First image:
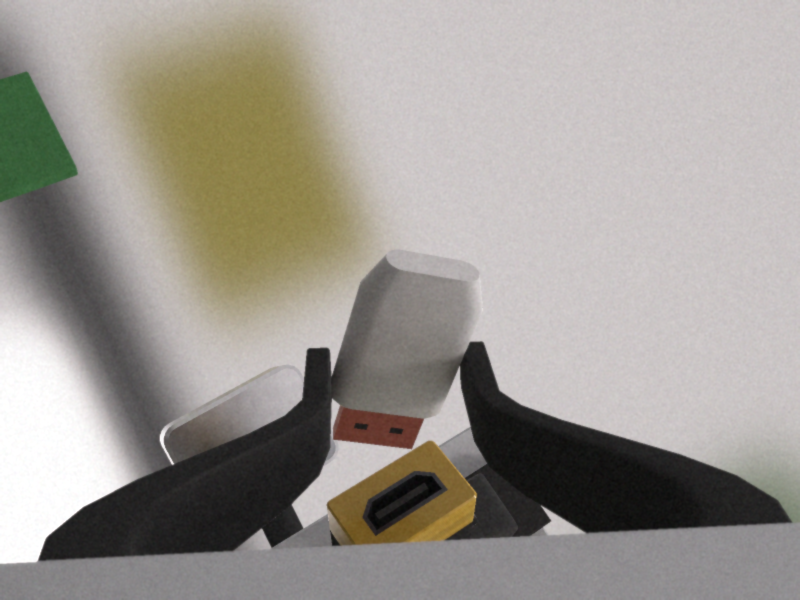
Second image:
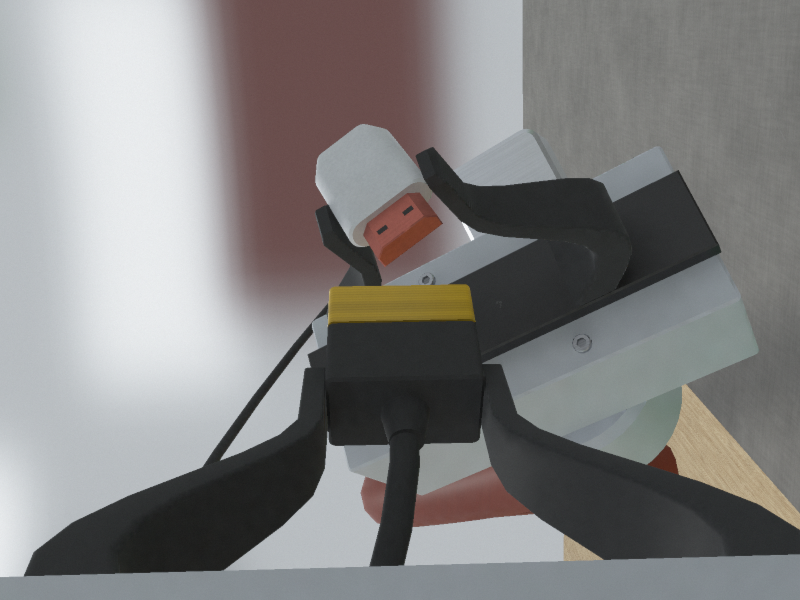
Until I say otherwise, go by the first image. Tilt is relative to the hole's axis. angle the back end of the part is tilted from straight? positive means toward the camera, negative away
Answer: -12°

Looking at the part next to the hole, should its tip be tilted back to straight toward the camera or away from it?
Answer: Its tip should be tilted back away from the camera.

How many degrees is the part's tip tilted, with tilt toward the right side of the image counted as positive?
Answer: -16°

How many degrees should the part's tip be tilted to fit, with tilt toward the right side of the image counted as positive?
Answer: 16°

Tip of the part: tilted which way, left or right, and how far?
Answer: 16° to the left

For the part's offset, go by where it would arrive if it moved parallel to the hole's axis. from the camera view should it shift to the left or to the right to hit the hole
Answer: to the right

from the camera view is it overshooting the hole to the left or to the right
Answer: to the left

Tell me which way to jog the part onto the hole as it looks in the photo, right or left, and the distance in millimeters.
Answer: Right, 5.2 millimeters

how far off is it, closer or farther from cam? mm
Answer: farther, 3.6 mm

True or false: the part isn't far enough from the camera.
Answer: False

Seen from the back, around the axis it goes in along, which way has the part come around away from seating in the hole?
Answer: Clockwise

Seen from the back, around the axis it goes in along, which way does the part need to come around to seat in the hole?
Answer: Counterclockwise
